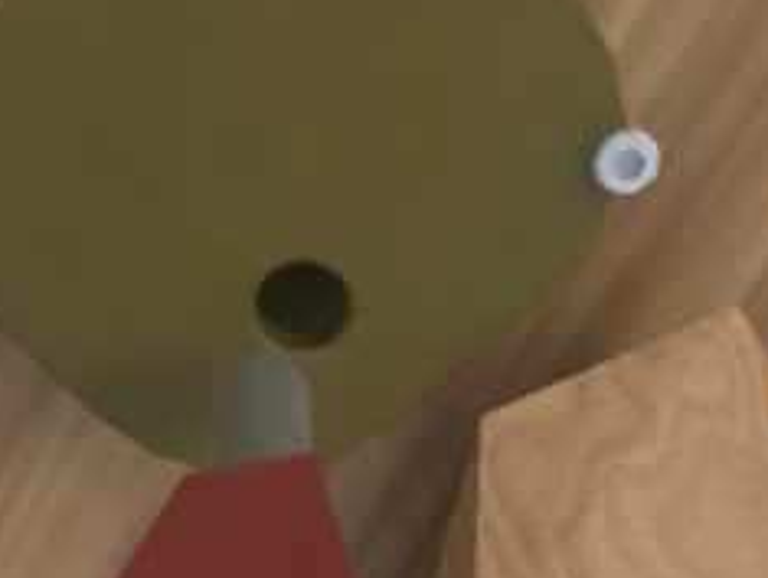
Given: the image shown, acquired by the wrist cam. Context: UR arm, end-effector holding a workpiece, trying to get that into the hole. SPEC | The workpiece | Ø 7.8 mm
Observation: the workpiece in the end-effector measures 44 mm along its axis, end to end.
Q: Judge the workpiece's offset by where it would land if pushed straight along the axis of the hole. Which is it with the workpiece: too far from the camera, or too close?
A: Too far from the camera, 3 mm.
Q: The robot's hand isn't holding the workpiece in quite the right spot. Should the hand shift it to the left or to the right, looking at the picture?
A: It should shift it to the right.
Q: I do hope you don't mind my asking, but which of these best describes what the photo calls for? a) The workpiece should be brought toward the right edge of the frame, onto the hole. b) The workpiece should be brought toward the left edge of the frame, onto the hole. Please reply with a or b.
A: a
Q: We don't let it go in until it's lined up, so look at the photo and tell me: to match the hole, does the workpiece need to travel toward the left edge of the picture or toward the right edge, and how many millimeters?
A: Toward the right edge, 4 mm
